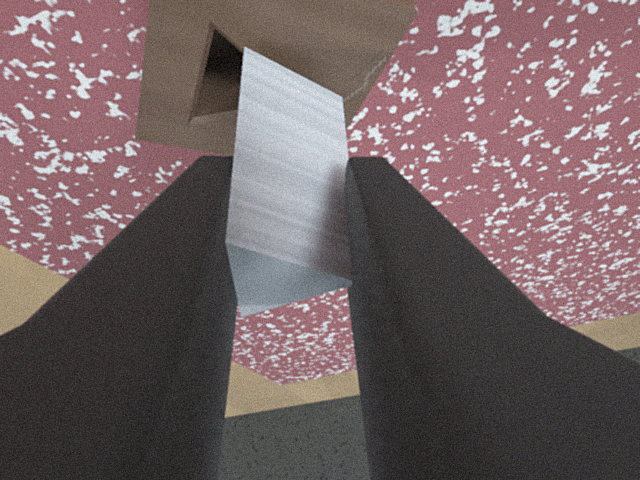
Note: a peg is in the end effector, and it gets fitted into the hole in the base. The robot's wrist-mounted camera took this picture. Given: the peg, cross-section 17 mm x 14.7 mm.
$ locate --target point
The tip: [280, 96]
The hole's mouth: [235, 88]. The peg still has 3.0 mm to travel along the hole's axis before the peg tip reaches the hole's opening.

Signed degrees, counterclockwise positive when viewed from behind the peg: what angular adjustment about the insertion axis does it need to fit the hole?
-19.5
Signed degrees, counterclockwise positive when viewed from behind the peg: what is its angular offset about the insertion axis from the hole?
+19.5
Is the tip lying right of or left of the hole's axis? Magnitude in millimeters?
7.1 mm right
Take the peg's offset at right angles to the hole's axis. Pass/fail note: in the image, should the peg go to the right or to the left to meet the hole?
To the left
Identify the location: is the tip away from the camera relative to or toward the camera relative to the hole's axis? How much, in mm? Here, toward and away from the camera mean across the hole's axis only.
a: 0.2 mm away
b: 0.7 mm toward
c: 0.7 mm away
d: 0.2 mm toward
b
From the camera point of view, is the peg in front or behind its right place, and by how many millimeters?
In front, 0.7 mm
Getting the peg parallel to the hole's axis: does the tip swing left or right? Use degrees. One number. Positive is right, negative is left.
-4.3
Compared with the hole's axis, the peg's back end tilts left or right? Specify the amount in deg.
4.3° left
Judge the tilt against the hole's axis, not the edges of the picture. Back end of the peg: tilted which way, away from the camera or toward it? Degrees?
Toward the camera, 3.7°
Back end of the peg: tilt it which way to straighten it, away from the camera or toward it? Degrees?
Away from the camera, 3.7°
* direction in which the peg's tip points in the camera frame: [-0.04, -0.82, 0.58]
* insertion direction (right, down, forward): [-0.11, -0.85, 0.52]
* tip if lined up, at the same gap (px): [235, 101]
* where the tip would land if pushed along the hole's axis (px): [279, 83]
